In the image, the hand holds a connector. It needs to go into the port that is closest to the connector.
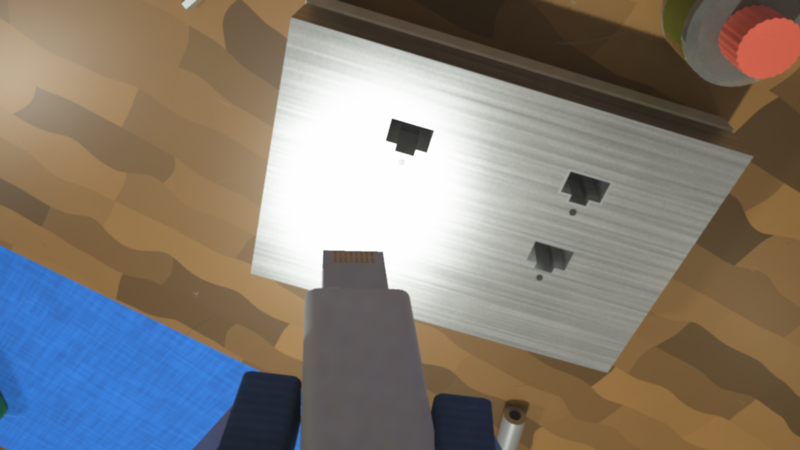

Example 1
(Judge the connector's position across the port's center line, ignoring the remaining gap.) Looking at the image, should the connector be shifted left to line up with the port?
No
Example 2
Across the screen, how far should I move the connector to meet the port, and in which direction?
5.1 mm to the right
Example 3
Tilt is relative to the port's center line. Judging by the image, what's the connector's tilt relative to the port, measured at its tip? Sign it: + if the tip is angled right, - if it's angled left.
-13°
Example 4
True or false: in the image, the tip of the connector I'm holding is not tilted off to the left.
False
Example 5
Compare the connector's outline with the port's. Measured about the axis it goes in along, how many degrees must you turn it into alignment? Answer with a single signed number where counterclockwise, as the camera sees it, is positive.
-8 degrees
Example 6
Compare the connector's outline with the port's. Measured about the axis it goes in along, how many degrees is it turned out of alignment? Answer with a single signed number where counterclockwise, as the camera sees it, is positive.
+8 degrees
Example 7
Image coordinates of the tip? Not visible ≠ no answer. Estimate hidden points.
(352, 263)
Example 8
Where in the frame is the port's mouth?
(409, 135)
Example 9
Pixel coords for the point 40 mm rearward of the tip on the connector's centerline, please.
(364, 442)
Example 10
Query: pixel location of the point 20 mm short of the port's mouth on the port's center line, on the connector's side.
(401, 168)
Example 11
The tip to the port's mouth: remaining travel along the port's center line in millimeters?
60.7 mm
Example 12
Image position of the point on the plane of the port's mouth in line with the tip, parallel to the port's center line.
(390, 134)
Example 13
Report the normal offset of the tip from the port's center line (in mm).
5.3 mm
